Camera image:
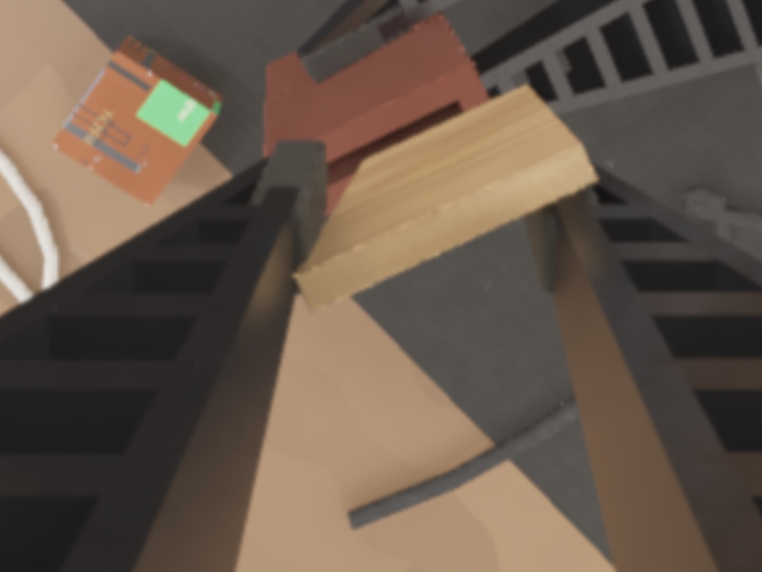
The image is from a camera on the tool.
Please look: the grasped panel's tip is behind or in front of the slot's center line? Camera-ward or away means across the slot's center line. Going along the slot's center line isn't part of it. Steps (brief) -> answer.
Leading end at x=449, y=133, slot at x=384, y=147
Gap along the axis ≈ 7.1 mm
Pushed straight in, it lands at x=443, y=117
Its miss has a component of 8.5 px toward the viewer
Scale that way ≈ 5.04 px/mm
Offset = 8.5 / 5.04 = 1.7 mm
Final answer: in front

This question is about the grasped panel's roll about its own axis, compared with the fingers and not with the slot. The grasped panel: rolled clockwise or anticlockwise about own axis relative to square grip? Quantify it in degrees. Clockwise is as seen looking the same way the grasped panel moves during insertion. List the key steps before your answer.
Across its leading end, its midline runs from x=368, y=170 to x=531, y=95
Square in the fingers, that would run from x=360, y=132 to x=539, y=133
So it's rolled about 25° anticlockwise
Final answer: 25° anticlockwise

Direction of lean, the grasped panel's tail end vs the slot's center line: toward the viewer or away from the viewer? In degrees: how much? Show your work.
If it were straight, the grasped panel would be seen about 25° from end-on
It's seen about 7° from end-on
Its tail end leans 25 - 7 = 18° toward the viewer, so its leading end points away from the viewer
Final answer: 18° toward

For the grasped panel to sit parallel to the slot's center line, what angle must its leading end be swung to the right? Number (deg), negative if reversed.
-5

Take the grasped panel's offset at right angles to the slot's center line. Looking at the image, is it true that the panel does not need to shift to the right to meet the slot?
Yes

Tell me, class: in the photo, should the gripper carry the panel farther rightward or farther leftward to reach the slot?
It should carry it farther leftward.
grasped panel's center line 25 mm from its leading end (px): x=448, y=154
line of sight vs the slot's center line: 25°
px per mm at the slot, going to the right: 5.5
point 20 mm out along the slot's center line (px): x=397, y=197
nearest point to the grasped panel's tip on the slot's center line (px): x=388, y=163
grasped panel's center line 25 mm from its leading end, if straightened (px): x=478, y=198
